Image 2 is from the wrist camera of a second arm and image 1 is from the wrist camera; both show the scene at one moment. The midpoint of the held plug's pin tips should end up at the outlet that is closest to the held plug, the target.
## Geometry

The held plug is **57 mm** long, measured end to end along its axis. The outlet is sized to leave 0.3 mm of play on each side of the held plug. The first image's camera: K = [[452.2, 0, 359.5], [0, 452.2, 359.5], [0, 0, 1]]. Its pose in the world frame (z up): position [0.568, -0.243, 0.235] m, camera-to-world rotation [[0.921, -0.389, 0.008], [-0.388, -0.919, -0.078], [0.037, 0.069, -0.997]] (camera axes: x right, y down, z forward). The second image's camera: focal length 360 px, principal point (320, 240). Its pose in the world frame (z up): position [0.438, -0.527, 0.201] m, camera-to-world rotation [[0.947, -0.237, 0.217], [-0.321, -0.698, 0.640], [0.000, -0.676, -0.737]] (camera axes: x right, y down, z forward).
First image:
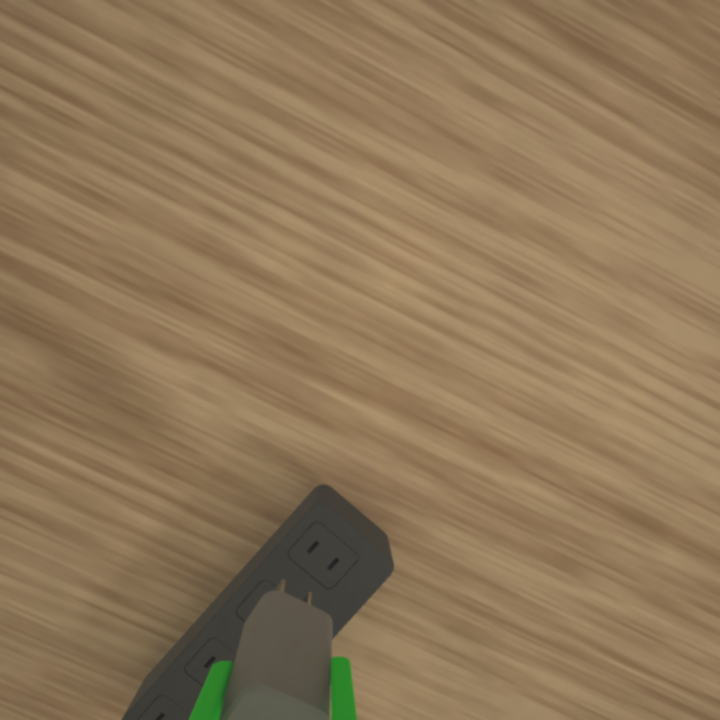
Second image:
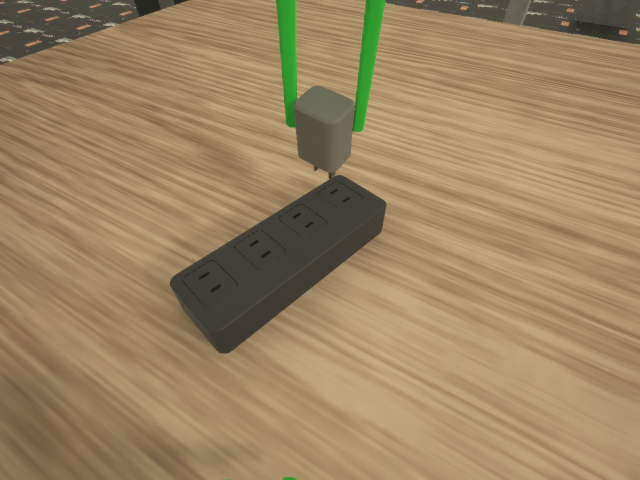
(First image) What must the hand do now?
Swing the held plug's back end 10.5° towards the camera, pivoting on its tip. Roll it 10.0° clockwise, as seen from its back end. Shift the held plug 1.09 cm right and 0.49 cm towards the camera. Then push it straight in.
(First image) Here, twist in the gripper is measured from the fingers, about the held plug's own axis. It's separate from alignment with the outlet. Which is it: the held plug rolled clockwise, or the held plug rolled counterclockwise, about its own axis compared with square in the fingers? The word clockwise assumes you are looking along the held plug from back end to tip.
Clockwise
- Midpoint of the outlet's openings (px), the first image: (323, 555)
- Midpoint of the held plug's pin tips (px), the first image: (293, 590)
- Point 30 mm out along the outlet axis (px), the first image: (319, 592)
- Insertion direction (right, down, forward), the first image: [-0.04, -0.07, 1.00]
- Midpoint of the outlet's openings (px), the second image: (340, 195)
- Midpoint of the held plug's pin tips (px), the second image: (324, 172)
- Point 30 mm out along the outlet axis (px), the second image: (341, 161)
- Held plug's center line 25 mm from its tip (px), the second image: (324, 145)
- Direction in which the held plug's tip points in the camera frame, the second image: [0.02, 0.53, 0.85]
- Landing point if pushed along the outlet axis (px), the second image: (324, 197)
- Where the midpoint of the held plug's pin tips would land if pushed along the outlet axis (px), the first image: (298, 562)
